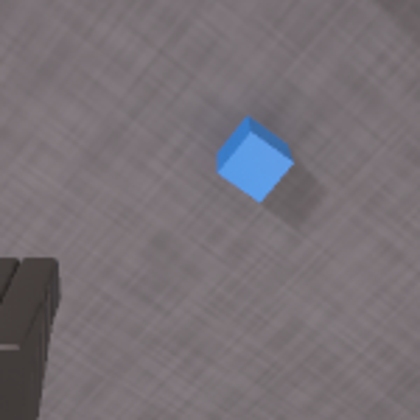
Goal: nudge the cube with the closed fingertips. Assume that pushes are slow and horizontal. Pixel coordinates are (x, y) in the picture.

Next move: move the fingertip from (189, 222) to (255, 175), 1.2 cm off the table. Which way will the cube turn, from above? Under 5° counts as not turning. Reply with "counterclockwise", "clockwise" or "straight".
counterclockwise
